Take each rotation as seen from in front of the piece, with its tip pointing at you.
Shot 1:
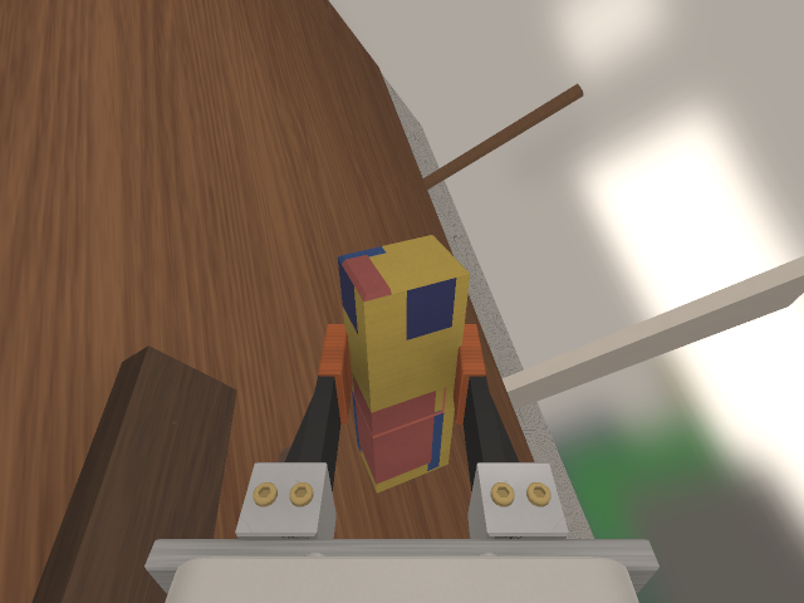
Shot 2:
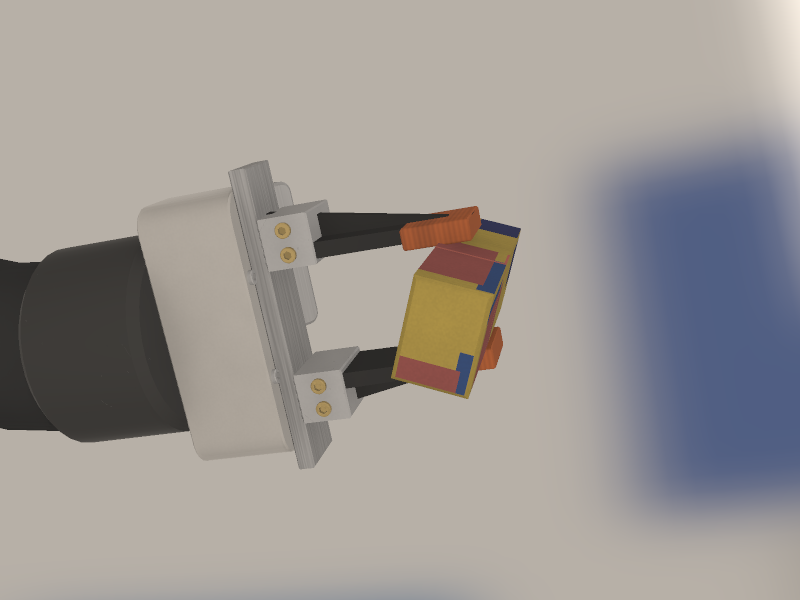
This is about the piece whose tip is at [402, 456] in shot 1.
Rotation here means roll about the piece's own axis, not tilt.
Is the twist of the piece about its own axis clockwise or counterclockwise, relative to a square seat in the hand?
Clockwise
